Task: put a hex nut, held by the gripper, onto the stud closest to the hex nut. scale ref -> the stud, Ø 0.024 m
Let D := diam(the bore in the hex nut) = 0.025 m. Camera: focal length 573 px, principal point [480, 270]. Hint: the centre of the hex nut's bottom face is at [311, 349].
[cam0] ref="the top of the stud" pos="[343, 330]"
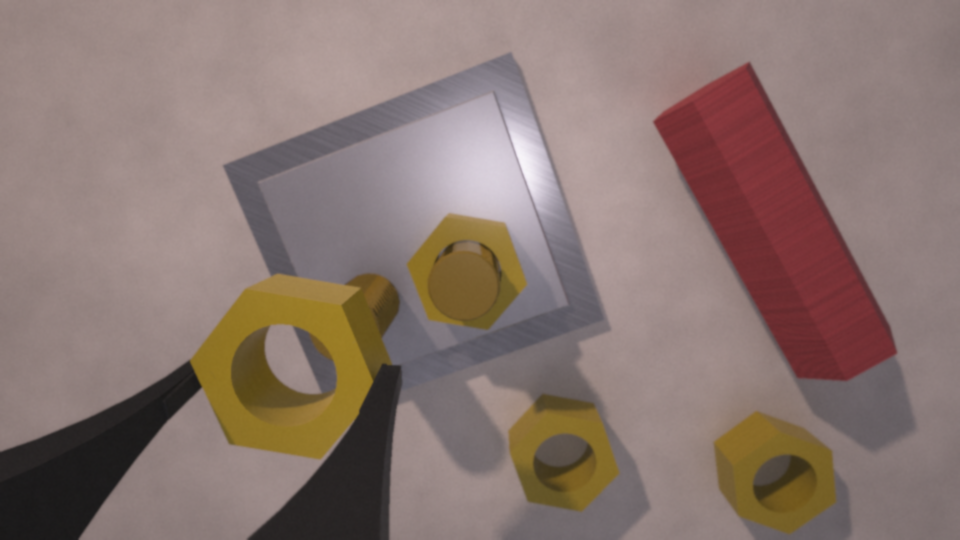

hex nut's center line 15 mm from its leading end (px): [291, 368]
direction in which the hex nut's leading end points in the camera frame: [0.02, -0.16, 0.99]
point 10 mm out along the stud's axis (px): [335, 339]
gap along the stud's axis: 33 mm
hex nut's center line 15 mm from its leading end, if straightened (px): [291, 368]
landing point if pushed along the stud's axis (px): [342, 319]

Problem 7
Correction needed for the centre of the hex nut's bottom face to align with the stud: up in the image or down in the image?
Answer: down

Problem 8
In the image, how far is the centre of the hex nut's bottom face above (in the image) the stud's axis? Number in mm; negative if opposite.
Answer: +4
